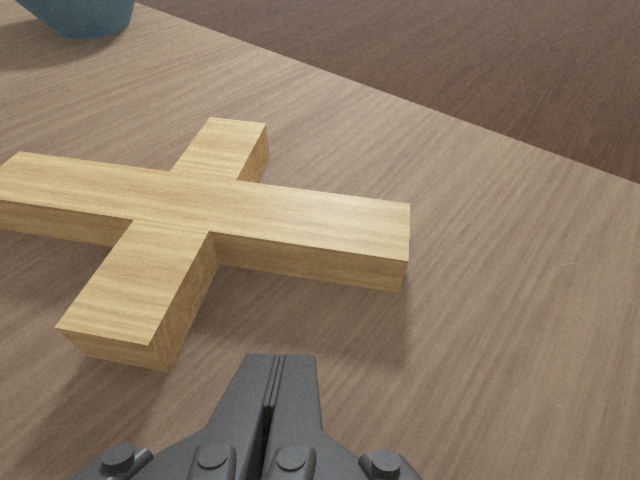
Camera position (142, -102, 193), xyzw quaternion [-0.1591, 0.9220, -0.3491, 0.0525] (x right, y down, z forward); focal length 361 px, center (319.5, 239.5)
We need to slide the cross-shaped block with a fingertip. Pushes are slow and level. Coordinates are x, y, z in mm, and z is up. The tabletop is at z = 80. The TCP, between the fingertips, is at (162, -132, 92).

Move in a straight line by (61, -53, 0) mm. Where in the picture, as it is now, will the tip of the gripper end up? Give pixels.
(193, 207)

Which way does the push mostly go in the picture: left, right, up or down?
up

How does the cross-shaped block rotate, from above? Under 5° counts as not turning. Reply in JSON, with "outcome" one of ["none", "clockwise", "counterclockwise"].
{"outcome": "none"}
